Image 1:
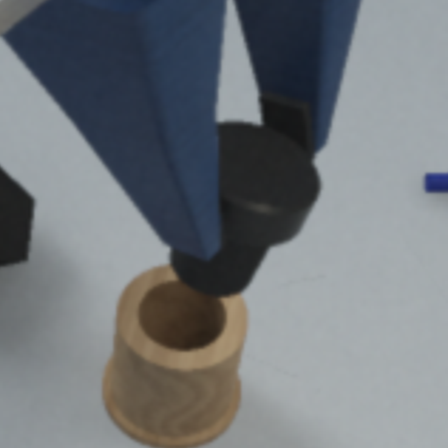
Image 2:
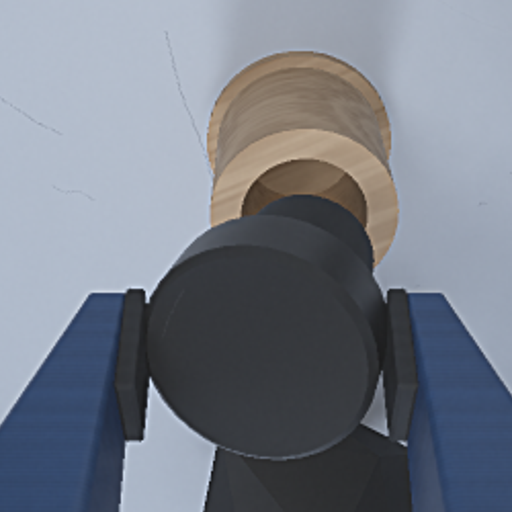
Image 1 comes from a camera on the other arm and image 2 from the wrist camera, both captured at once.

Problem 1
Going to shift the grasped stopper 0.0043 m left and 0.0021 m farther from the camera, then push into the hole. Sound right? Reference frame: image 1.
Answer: Not yet. Tilt the grasped stopper's tail end 11 degrees left and 10 degrees closer to the camera, pivoting on its leading end. Then make that move, and slide it straight in.
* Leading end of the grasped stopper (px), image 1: (210, 266)
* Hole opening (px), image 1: (182, 314)
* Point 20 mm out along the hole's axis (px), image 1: (190, 258)
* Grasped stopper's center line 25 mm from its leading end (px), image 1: (250, 176)
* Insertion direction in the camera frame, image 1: [0.00, 0.55, 0.83]
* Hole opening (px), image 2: (304, 216)
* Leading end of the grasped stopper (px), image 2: (307, 256)
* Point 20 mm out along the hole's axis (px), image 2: (309, 282)
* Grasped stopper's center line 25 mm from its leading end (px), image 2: (262, 346)
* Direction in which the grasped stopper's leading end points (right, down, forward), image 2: [0.25, -0.40, 0.88]
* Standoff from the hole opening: 0.0211 m
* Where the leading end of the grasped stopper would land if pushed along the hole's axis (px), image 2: (302, 189)
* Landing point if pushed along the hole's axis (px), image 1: (200, 325)
